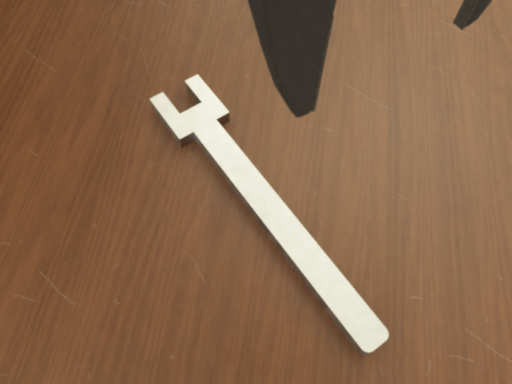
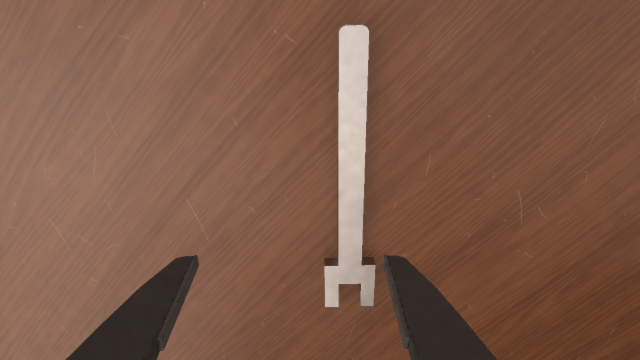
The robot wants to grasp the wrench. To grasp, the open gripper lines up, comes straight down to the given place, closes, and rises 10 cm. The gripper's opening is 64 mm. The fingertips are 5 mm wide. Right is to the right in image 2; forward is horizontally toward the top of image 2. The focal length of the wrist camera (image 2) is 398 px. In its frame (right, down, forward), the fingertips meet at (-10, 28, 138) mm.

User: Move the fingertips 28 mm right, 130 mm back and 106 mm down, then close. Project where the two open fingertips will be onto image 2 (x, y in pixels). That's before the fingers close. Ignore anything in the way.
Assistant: (298, 316) and (386, 316)

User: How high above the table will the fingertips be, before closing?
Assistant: 7 mm

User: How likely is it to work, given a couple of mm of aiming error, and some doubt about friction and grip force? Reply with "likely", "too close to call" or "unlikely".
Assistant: unlikely

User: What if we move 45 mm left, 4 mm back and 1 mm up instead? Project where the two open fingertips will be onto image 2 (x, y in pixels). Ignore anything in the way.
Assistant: (70, 272) and (255, 272)

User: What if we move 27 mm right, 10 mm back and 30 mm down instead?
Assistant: (282, 235) and (432, 234)

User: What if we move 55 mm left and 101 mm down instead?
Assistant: (147, 153) and (259, 153)

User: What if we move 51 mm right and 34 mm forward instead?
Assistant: (348, 170) and (551, 170)

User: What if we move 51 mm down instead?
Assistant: (227, 192) and (365, 192)

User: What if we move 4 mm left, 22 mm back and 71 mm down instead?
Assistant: (231, 212) and (351, 212)

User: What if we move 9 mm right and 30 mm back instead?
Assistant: (233, 324) and (401, 323)
